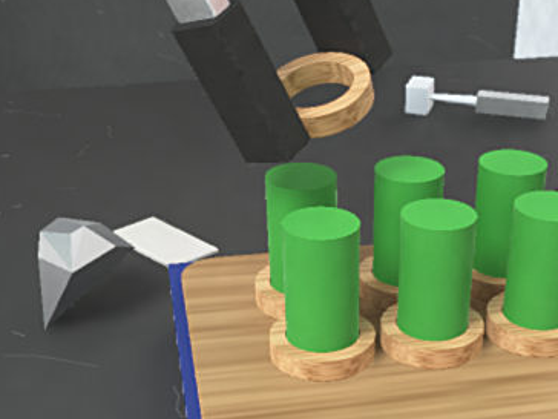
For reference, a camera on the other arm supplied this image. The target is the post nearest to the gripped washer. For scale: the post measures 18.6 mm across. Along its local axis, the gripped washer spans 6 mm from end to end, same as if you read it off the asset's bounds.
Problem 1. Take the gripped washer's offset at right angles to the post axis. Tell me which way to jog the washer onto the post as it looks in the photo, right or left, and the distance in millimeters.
Left, 5.4 millimeters

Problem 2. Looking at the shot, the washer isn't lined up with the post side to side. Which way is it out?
Right

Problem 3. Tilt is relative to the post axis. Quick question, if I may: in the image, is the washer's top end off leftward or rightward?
It is off 12° leftward.

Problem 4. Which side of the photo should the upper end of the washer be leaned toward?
The right.

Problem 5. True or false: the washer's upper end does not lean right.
true

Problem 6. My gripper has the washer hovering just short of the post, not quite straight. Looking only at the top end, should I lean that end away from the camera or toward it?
Away from the camera.
